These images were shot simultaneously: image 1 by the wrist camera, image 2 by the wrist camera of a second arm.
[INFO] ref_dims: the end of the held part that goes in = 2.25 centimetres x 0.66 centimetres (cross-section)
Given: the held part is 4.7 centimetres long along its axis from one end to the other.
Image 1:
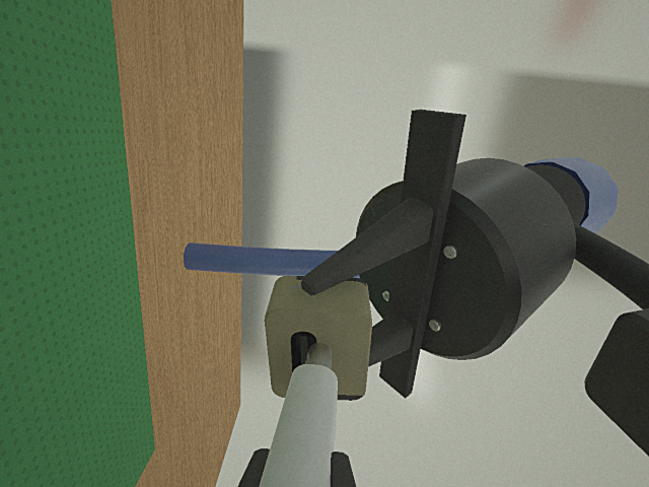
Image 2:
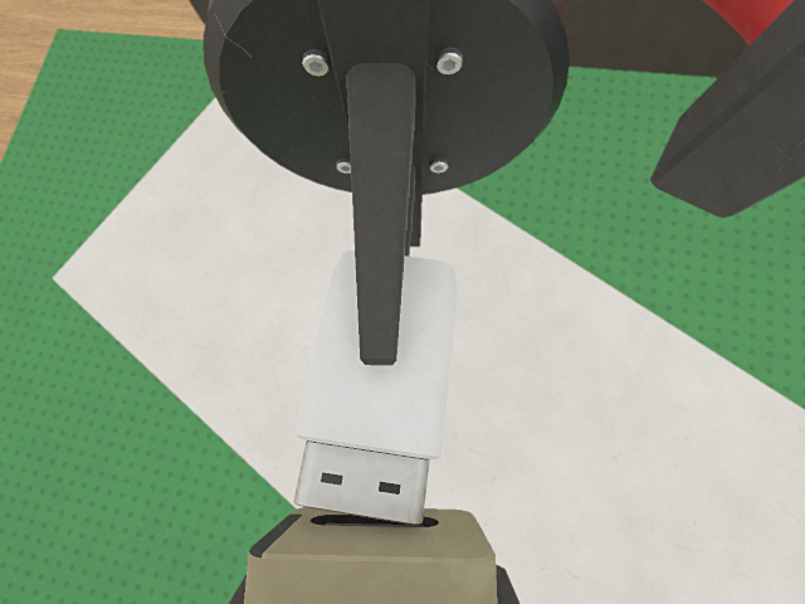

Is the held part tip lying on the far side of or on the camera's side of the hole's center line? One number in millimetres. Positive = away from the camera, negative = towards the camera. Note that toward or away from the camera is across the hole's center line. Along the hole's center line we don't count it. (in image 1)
2.2

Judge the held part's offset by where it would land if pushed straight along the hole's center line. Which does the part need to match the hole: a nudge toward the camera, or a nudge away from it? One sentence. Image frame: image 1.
It needs a nudge toward the camera.

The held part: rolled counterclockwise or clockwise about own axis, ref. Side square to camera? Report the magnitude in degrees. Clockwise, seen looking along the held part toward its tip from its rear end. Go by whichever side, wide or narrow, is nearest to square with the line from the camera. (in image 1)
8° counterclockwise

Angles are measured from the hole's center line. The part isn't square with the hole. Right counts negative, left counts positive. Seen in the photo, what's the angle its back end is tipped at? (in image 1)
5°

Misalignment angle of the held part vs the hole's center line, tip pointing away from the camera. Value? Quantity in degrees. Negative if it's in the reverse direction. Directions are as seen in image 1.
7

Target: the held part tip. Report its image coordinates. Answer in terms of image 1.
(320, 374)

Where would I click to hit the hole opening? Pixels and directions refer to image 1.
(304, 361)

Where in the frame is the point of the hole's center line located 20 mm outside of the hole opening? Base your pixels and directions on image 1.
(296, 427)

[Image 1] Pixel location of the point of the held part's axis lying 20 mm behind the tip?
(308, 436)

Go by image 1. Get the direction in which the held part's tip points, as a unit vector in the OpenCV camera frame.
[0.12, -0.36, 0.93]

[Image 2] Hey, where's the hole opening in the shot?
(374, 520)

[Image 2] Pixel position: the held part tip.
(357, 512)

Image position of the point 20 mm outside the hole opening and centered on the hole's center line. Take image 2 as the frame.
(377, 406)

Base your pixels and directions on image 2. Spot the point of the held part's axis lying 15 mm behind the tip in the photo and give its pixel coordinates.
(372, 422)

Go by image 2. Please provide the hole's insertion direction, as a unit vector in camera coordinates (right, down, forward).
[-0.01, 0.97, -0.24]

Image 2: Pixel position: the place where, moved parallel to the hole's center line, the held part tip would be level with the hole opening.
(357, 527)

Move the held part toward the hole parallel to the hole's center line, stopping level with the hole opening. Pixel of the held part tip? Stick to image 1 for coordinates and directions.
(320, 368)

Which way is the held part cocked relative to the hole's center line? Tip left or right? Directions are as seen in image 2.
Left

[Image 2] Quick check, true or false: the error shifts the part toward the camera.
True
